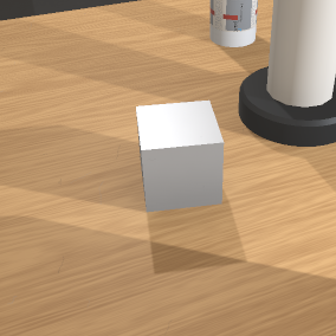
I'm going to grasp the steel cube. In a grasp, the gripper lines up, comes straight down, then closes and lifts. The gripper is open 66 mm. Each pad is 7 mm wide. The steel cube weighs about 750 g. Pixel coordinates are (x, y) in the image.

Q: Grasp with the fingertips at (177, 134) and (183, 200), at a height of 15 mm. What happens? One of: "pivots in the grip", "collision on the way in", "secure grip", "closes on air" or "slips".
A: secure grip
